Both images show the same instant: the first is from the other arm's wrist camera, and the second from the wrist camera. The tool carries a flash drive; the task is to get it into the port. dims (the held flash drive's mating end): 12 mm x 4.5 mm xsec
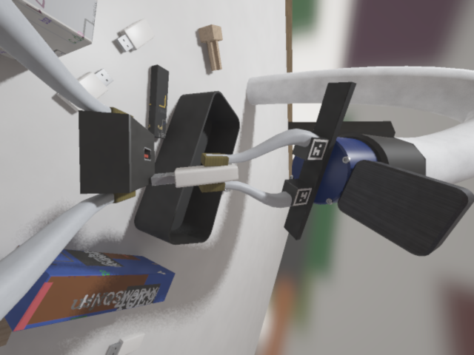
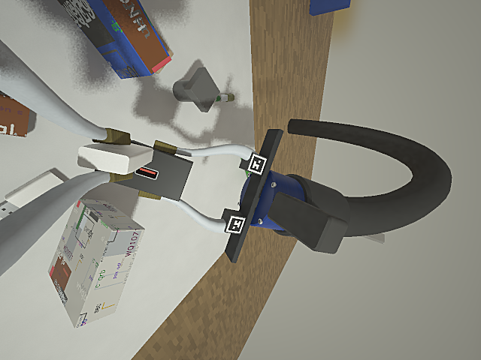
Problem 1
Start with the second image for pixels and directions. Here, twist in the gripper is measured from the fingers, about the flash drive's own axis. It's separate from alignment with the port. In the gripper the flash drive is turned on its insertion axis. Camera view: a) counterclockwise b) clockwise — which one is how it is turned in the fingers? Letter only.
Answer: b
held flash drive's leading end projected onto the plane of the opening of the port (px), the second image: (143, 149)
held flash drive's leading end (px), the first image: (153, 179)
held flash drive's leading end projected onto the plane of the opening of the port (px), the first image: (150, 179)
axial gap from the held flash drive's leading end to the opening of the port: 0.0012 m
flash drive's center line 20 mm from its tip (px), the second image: (130, 153)
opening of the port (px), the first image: (147, 154)
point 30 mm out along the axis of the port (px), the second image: (130, 179)

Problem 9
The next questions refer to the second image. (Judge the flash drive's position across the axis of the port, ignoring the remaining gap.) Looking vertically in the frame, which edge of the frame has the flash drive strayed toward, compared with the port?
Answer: The top edge

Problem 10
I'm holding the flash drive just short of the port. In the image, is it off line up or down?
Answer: up
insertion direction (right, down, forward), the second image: [-0.25, -0.14, 0.96]
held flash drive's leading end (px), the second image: (142, 149)

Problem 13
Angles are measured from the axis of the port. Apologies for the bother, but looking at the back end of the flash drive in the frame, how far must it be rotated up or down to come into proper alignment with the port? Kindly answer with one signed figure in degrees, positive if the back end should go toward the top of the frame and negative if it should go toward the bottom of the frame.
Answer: +6°

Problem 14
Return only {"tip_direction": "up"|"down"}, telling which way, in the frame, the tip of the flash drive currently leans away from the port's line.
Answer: {"tip_direction": "up"}
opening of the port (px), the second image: (146, 172)
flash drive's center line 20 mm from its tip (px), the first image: (190, 175)

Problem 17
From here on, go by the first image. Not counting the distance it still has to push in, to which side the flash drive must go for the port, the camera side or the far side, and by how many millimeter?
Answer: To the camera side, 6.7 mm.

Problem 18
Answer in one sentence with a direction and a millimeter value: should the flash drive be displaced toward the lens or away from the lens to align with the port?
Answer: It should be displaced 6.7 mm toward the lens.
